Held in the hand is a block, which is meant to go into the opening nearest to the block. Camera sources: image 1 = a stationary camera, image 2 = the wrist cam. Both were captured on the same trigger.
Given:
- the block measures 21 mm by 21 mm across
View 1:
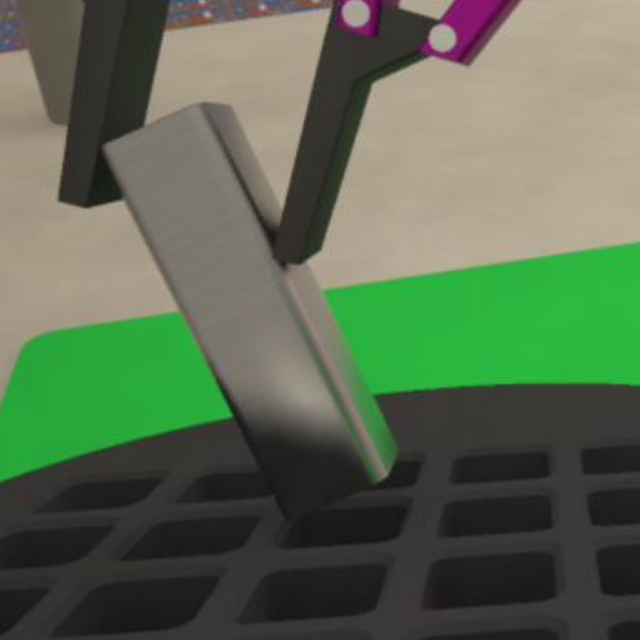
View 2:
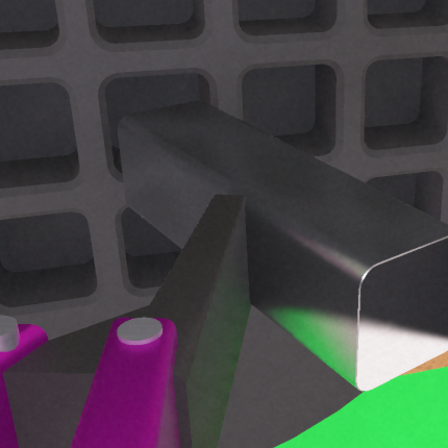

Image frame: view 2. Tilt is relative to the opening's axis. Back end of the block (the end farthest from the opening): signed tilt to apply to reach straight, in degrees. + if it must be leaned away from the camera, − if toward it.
-6°
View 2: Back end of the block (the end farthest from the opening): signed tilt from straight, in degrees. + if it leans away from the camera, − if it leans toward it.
6°
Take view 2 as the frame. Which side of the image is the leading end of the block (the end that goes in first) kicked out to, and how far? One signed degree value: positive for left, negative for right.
20°
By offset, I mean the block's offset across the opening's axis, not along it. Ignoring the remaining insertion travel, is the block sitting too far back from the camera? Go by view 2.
Yes.
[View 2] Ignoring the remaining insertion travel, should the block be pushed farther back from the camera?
No.
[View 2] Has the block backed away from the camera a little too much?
Yes
